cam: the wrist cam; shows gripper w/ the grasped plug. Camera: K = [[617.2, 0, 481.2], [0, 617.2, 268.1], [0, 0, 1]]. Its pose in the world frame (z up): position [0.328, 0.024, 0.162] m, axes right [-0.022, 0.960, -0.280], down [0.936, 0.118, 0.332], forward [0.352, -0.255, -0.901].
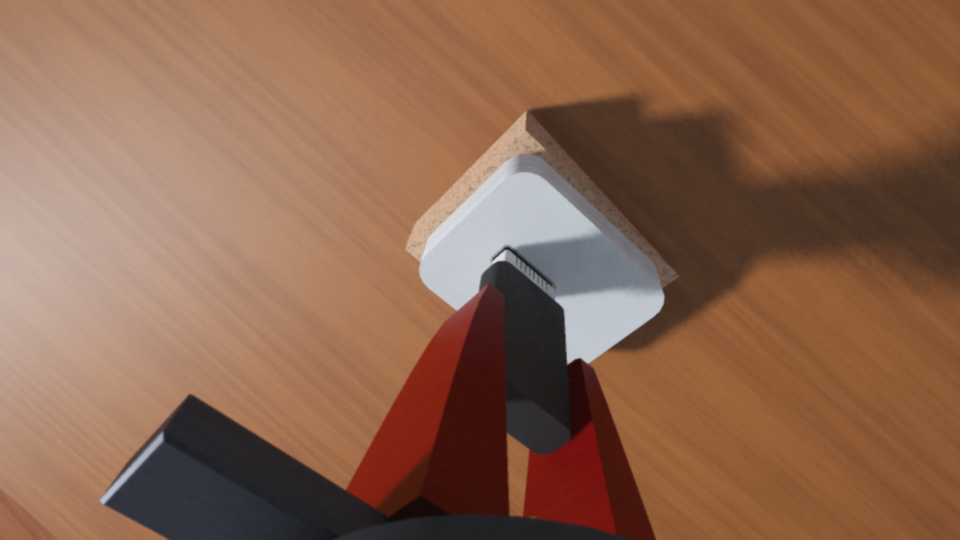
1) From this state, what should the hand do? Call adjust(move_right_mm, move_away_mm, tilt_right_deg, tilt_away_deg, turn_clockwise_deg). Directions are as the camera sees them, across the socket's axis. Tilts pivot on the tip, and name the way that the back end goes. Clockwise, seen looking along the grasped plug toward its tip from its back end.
adjust(0.0, 0.0, 0, 0, 0)

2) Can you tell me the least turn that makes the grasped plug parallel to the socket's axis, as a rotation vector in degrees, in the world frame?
[0, 0, 0]

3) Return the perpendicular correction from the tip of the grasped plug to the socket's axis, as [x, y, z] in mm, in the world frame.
[0.0, 0.0, 0.0]

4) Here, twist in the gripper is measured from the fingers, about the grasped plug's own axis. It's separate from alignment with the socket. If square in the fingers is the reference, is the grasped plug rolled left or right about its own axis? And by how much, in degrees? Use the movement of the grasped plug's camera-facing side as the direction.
0 degrees

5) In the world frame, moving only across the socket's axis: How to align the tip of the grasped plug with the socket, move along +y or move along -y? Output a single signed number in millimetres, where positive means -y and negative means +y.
0.0
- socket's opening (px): (523, 273)
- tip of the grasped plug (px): (523, 276)
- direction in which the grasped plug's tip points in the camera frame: [0.08, -0.52, 0.85]
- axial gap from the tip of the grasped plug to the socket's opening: 1.0 mm
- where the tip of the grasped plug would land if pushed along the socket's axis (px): (523, 273)
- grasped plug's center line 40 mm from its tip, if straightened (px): (519, 385)
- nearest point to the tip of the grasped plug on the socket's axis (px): (523, 276)
